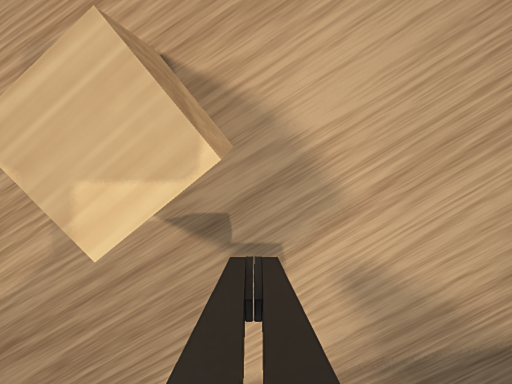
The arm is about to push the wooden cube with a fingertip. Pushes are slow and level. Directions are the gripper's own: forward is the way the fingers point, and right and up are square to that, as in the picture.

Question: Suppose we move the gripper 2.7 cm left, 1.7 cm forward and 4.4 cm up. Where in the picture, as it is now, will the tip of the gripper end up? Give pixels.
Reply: (162, 118)

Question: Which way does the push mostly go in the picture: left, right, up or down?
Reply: up

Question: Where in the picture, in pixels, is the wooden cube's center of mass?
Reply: (130, 140)

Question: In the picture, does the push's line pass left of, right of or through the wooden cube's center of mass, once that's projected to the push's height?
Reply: Right of it

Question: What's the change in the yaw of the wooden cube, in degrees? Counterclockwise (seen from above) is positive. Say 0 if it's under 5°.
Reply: 31

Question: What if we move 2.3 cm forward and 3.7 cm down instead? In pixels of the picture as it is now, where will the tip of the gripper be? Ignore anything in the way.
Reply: (253, 283)

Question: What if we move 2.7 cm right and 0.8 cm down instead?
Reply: (333, 282)

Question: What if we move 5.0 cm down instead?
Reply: (253, 348)
